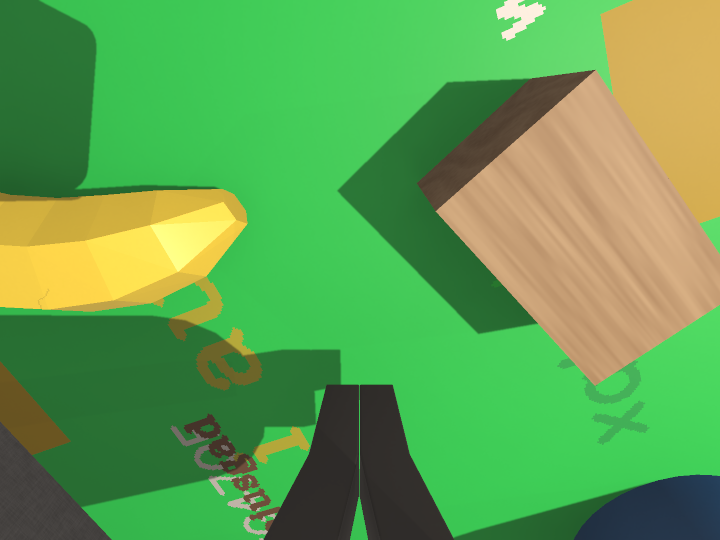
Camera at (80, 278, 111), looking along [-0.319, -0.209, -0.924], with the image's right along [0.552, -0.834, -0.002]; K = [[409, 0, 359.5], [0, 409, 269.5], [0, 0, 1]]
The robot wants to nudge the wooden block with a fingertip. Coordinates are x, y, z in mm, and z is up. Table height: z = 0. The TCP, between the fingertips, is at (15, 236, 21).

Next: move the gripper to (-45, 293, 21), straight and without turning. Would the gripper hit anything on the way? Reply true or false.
false

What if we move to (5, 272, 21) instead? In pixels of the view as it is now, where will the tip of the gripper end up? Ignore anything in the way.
(222, 371)

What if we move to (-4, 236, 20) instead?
(323, 443)
